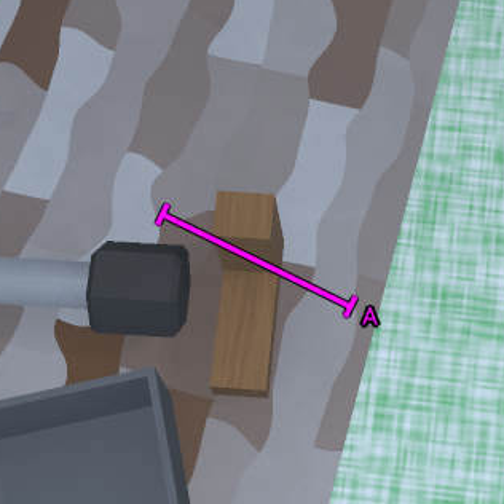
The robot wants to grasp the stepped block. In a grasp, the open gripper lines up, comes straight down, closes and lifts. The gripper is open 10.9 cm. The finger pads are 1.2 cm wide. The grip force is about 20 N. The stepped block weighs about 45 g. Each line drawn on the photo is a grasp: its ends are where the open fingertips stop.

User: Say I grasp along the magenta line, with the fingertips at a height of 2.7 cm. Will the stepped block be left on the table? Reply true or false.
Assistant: false
